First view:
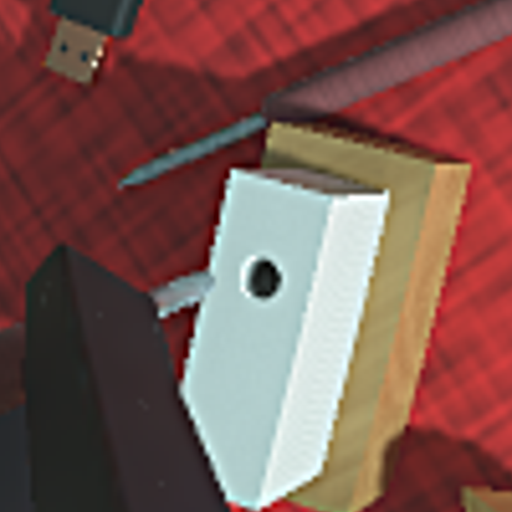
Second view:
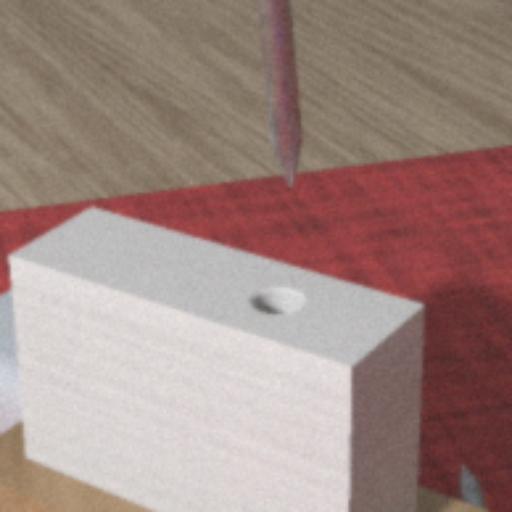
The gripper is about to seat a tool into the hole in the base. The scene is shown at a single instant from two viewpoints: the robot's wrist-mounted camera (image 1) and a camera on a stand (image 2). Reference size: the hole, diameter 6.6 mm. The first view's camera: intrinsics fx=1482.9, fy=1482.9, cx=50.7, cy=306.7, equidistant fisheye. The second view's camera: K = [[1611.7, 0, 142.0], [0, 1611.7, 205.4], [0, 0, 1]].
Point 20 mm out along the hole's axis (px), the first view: (213, 288)
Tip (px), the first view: (214, 277)
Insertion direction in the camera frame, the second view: [0.04, 0.90, 0.43]
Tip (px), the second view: (290, 185)
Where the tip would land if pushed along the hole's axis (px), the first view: (251, 270)
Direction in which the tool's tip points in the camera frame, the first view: [0.42, -0.16, 0.90]
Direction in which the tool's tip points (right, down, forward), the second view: [0.13, 0.88, 0.46]
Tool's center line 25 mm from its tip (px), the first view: (158, 302)
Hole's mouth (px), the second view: (277, 300)
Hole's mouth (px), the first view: (259, 278)
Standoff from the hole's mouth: 16.0 mm
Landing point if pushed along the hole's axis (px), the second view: (290, 297)
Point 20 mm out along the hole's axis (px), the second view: (277, 160)
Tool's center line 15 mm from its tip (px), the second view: (280, 76)
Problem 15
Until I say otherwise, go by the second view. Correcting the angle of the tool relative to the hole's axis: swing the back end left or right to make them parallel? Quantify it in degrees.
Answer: 5 deg right
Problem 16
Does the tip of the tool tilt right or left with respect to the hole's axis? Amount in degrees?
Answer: 5 deg right
